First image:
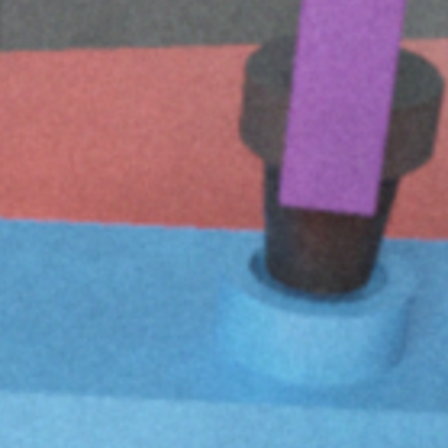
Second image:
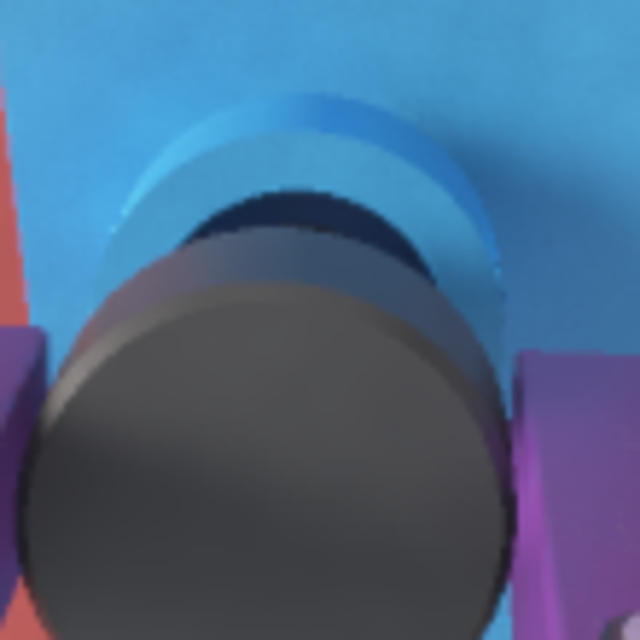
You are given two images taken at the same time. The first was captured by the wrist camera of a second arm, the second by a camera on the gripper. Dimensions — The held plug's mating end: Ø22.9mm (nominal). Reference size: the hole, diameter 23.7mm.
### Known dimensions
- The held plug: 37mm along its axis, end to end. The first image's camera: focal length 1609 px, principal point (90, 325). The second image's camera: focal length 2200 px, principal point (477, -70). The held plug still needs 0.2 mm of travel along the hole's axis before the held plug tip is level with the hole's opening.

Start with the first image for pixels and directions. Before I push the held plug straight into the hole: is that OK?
Yes. It's lined up and straight, so push it straight in.
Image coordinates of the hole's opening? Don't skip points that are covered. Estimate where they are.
(318, 270)
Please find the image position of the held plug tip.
(318, 269)
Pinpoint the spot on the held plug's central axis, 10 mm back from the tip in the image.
(325, 216)
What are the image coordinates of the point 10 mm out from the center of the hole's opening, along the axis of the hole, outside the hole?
(325, 217)
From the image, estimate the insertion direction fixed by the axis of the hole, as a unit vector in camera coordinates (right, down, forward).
[-0.05, 0.87, 0.49]
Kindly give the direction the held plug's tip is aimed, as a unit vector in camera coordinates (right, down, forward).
[-0.05, 0.87, 0.49]
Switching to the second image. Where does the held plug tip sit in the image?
(296, 334)
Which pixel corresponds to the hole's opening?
(297, 333)
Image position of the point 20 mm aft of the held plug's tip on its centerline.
(281, 429)
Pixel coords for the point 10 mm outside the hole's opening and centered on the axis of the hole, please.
(289, 378)
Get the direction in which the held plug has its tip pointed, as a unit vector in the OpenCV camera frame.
[-0.03, -0.16, 0.99]
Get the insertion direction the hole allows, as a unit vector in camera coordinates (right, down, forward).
[-0.03, -0.16, 0.99]
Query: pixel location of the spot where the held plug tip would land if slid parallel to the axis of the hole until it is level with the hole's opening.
(297, 333)
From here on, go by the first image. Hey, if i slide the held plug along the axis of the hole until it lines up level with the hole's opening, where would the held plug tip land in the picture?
(318, 270)
